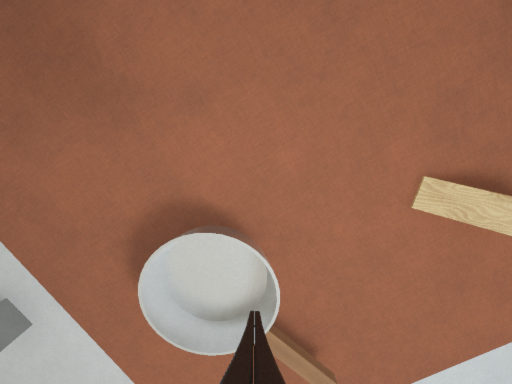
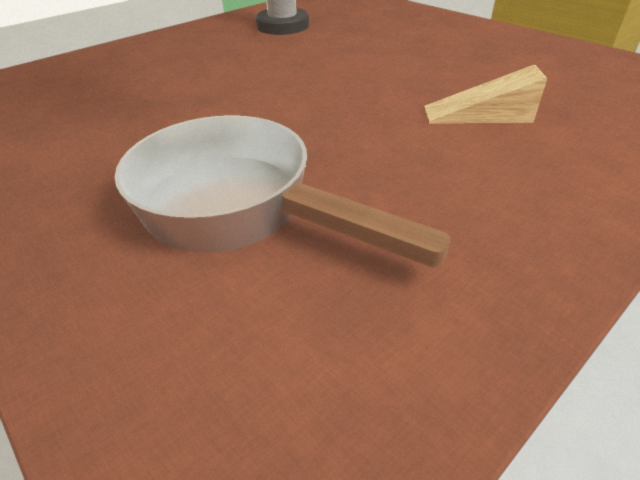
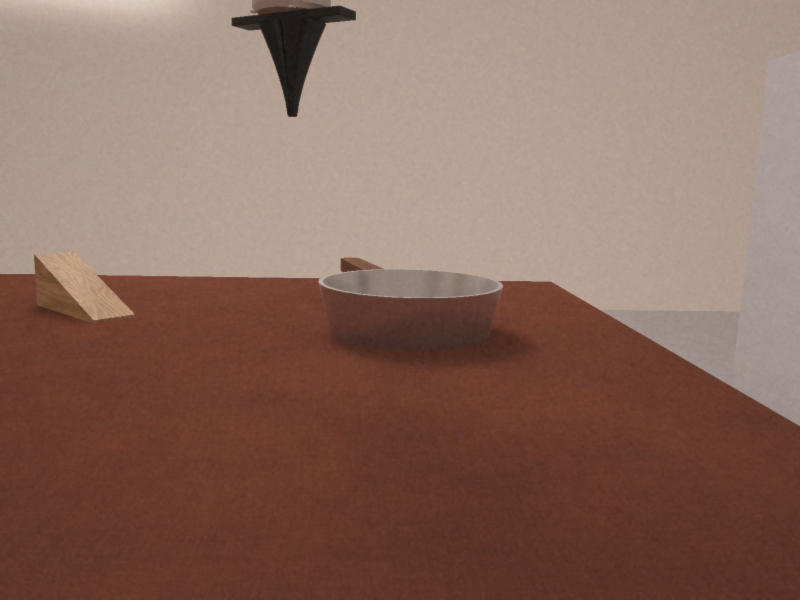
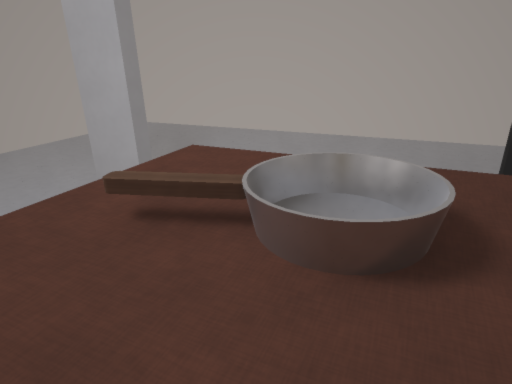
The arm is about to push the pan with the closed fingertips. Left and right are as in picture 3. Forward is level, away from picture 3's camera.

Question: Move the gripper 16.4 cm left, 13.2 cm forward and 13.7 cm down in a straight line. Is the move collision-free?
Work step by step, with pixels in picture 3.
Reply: Path of the gripper's tip: (292, 116) to (141, 270)
Height above the table: 17.2 cm to 3.6 cm
Nothing is in the way.
Answer: Yes
